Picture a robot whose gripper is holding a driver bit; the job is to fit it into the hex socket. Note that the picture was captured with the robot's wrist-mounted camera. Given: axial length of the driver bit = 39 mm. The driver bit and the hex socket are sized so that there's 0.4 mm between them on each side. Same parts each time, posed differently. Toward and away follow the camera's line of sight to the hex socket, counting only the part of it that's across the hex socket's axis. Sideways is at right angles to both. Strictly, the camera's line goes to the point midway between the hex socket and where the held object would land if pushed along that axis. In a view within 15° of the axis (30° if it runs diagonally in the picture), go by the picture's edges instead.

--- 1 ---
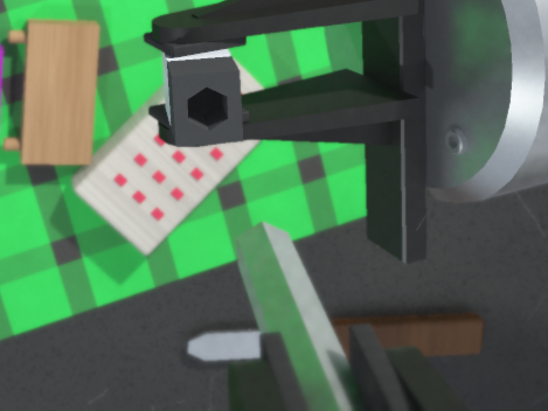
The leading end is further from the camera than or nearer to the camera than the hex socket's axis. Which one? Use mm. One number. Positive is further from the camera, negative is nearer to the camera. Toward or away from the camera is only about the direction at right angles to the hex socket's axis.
0.0

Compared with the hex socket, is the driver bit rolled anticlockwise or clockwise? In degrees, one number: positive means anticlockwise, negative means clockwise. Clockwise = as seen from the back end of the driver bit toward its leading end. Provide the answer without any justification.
0

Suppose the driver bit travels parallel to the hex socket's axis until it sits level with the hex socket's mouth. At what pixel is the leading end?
(207, 109)

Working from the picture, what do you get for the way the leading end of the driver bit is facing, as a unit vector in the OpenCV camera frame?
[-0.06, -0.19, 0.98]

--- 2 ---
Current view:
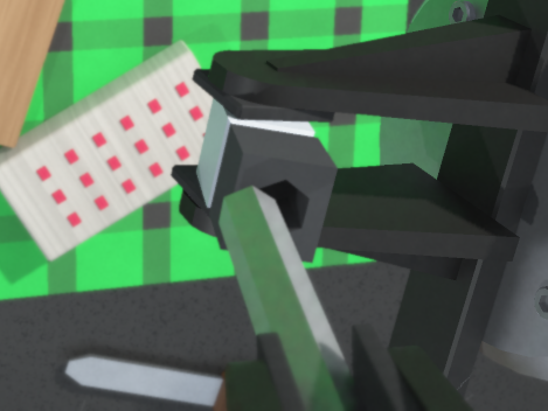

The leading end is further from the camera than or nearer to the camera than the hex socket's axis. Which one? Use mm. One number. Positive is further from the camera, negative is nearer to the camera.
-2.9

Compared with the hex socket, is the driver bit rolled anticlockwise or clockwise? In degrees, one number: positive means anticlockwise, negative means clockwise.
4

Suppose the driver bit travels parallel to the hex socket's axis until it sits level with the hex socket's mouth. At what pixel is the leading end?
(242, 200)

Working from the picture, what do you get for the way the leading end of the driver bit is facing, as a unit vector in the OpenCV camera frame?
[-0.12, -0.37, 0.92]

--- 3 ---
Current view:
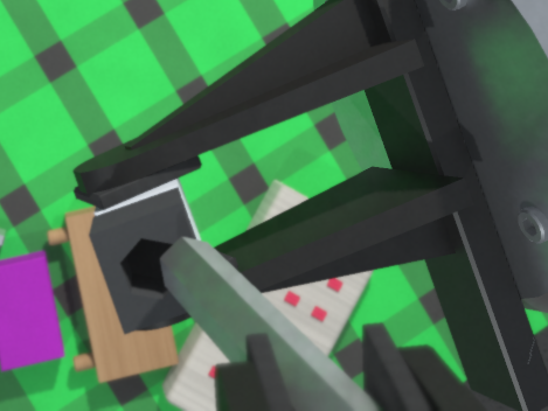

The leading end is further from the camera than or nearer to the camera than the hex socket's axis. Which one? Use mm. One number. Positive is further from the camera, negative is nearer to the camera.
-1.2

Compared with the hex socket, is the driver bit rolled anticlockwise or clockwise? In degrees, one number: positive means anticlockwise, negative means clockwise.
-7

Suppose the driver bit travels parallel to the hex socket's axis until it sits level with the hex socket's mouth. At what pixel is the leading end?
(184, 256)

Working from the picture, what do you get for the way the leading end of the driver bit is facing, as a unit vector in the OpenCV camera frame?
[-0.33, -0.15, 0.93]

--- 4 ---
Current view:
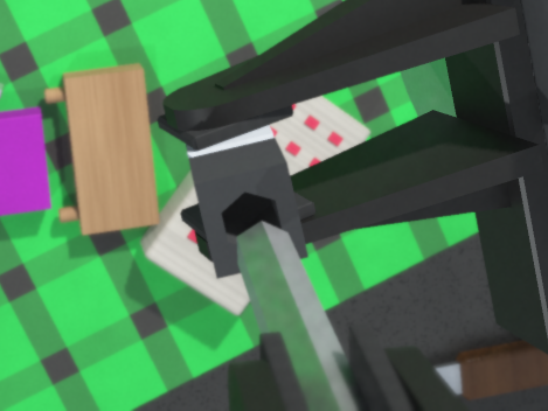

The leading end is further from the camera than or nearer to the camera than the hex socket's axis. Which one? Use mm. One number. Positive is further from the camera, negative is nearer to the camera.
1.6

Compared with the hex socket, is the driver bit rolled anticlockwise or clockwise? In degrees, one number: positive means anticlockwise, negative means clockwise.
-10

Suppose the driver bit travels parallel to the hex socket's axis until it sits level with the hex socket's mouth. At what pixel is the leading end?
(257, 232)

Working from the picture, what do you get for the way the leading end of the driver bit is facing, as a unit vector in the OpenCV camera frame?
[-0.06, -0.19, 0.98]

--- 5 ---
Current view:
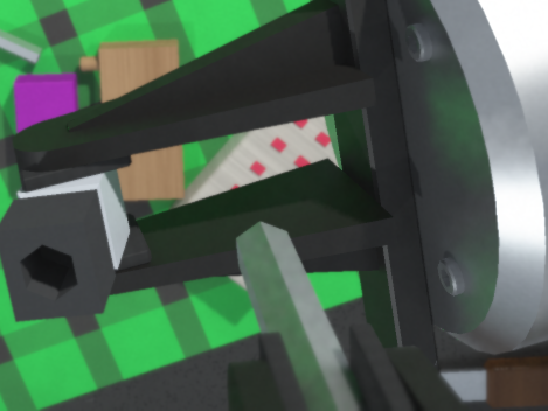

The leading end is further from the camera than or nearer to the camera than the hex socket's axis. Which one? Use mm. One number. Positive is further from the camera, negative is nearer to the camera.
-12.2

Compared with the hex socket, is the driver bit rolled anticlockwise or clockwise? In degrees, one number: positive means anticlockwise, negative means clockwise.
-4

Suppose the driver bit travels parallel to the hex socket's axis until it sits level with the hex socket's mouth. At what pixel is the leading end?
(262, 239)

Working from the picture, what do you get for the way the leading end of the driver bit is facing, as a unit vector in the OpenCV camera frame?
[-0.06, -0.19, 0.98]

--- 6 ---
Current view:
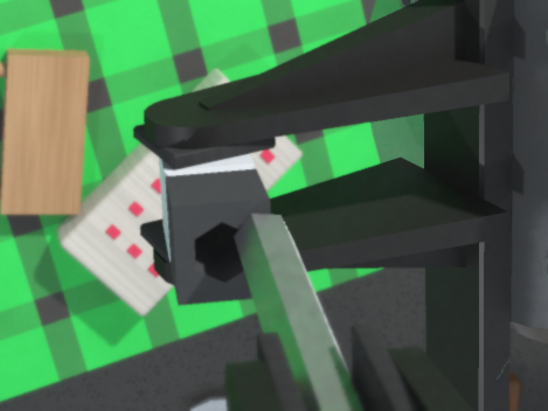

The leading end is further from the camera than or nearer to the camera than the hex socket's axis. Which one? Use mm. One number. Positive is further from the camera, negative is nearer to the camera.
-0.5

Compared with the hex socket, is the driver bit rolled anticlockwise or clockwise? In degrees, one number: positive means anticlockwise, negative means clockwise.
22

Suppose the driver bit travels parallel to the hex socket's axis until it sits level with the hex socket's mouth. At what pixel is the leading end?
(262, 235)

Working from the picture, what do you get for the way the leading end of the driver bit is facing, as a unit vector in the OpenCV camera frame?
[-0.06, -0.24, 0.97]

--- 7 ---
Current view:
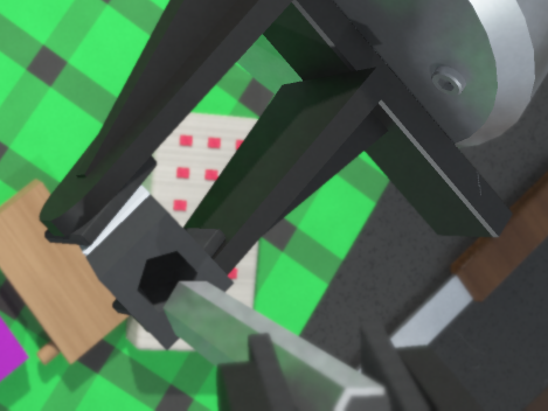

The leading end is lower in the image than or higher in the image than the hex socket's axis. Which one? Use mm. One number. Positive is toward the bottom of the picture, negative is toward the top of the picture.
1.7

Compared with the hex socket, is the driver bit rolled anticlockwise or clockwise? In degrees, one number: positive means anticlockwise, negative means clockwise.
-18

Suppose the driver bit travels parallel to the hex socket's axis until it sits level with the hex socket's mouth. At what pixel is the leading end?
(179, 294)

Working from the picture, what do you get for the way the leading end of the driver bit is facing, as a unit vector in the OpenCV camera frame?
[-0.31, 0.05, 0.95]

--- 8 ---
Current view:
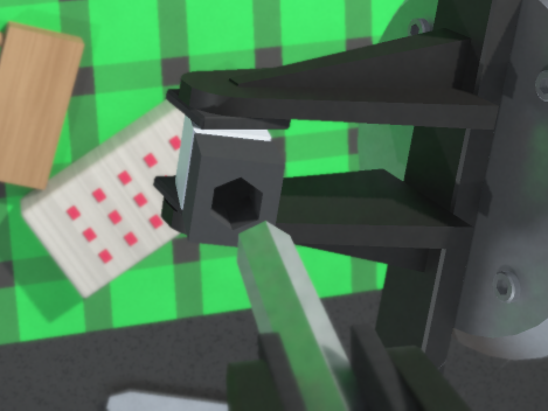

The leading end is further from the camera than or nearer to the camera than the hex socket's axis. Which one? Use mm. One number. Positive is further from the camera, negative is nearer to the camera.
-2.2

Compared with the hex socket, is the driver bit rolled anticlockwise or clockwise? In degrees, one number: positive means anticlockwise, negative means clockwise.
4

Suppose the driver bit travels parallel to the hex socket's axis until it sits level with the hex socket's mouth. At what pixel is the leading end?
(239, 186)

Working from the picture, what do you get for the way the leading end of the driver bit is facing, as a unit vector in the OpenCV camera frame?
[-0.06, -0.19, 0.98]
